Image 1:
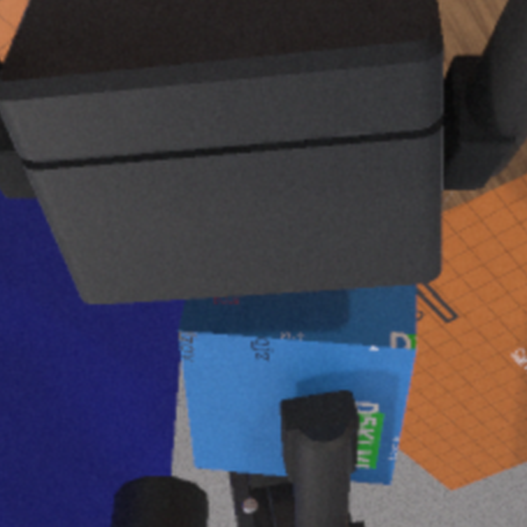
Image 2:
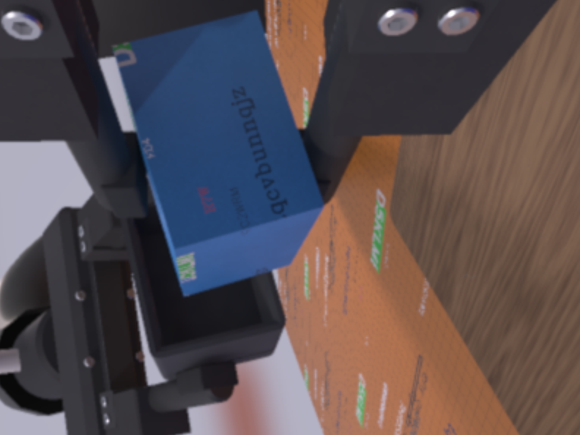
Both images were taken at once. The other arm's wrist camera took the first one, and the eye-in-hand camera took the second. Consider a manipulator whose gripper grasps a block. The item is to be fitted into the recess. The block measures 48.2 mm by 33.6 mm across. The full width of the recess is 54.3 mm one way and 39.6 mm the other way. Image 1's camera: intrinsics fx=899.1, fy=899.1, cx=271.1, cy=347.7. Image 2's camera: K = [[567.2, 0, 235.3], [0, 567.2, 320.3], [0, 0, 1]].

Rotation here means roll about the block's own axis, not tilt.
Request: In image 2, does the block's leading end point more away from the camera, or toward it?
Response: Away
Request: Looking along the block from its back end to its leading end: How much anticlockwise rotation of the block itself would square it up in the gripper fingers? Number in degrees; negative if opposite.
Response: -16
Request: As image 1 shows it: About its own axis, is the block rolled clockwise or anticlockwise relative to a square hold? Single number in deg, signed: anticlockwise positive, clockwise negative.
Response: -16
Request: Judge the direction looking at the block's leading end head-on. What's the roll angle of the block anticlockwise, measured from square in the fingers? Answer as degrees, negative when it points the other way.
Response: -16
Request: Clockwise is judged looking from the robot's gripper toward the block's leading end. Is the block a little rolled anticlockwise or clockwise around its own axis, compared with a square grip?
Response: Anticlockwise
